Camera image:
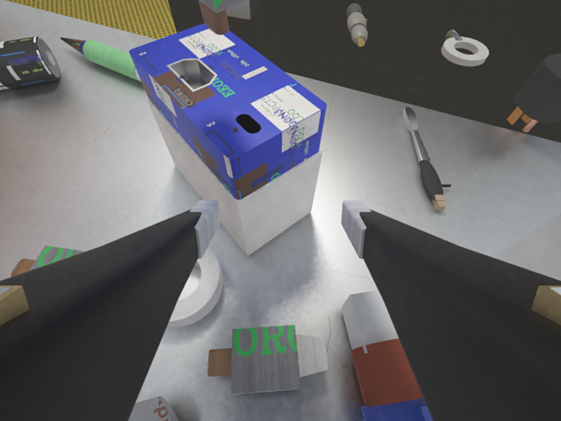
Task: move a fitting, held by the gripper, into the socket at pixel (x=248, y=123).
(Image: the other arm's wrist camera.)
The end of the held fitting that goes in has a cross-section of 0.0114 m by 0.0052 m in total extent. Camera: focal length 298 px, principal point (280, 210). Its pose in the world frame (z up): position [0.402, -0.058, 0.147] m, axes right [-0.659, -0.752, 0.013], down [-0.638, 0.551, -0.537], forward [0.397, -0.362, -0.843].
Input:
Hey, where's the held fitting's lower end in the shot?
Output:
(217, 27)
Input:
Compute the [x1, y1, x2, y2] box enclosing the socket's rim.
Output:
[235, 113, 261, 133]
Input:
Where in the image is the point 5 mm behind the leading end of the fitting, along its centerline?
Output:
(213, 11)
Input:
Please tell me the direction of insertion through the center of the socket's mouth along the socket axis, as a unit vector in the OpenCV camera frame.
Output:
[-0.01, 0.54, 0.84]
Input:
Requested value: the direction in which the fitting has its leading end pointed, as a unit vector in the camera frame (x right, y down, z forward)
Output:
[0.06, 0.49, 0.87]
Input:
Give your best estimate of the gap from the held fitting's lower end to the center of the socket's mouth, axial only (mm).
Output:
28.2
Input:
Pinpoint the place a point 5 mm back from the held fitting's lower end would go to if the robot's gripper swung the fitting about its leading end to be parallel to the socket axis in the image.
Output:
(214, 10)
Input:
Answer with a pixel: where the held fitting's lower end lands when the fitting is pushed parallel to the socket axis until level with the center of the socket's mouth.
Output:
(228, 98)
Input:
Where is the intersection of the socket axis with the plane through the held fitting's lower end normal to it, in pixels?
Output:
(241, 52)
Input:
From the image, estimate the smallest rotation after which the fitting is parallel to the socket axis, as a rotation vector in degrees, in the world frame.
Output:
[5, 0, 0]
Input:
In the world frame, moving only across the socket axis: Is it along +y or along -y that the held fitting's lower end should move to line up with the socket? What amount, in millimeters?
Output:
3.1 mm +y
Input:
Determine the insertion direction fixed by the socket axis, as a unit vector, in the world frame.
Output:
[0.00, 0.00, -1.00]
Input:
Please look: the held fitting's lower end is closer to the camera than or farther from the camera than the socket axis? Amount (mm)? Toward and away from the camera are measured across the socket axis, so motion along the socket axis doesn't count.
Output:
16.5 mm farther
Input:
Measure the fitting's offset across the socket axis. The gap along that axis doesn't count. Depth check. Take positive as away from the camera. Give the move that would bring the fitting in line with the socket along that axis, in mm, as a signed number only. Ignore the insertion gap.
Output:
-16.5
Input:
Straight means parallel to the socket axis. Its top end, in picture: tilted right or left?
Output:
left
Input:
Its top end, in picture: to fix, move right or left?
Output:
right
